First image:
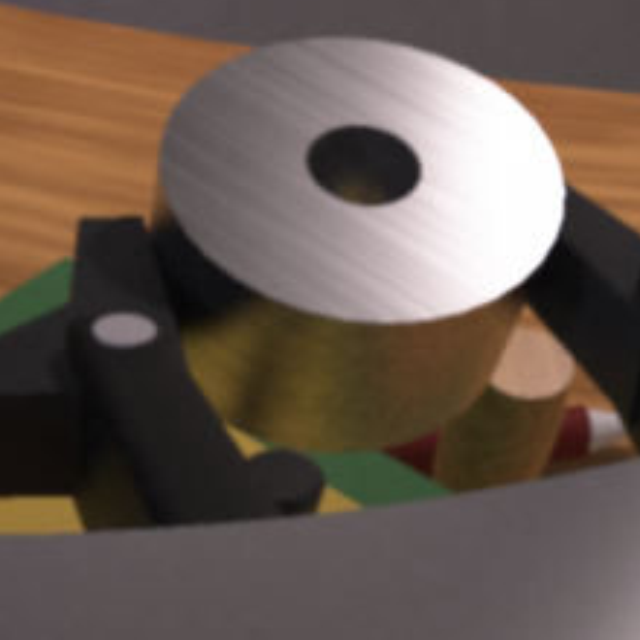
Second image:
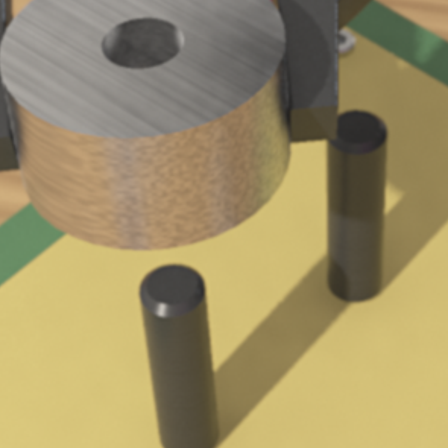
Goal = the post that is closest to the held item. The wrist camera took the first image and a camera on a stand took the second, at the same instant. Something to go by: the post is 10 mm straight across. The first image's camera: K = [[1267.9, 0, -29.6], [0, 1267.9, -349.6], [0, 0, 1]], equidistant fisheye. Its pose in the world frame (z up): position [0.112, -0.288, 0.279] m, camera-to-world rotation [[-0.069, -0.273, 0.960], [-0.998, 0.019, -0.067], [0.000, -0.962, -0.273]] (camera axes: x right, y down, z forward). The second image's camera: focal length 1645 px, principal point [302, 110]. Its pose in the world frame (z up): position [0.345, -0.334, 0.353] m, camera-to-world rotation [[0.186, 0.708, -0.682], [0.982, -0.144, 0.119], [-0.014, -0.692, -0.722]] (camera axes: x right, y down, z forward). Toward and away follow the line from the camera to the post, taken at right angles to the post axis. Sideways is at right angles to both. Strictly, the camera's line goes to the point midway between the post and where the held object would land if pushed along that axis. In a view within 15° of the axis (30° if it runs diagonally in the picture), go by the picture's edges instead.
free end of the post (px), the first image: [282, 474]
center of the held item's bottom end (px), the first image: [325, 303]
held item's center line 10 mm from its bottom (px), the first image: [344, 235]
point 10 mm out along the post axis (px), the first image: [297, 419]
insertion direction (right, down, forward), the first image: [0.00, 0.96, 0.27]
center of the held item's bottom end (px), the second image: [156, 155]
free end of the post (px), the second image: [171, 284]
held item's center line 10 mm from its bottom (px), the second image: [149, 98]
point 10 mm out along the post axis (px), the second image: [166, 241]
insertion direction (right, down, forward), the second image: [0.01, 0.69, 0.72]
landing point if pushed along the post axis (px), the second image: [171, 284]
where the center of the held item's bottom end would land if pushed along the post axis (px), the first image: [283, 474]
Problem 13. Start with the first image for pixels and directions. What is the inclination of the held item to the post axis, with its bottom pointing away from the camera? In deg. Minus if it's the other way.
5
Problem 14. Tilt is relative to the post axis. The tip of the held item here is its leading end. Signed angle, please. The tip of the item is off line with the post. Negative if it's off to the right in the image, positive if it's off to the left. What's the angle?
3°
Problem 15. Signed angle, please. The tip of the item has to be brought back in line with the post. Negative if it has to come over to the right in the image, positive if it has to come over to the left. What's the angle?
-3°
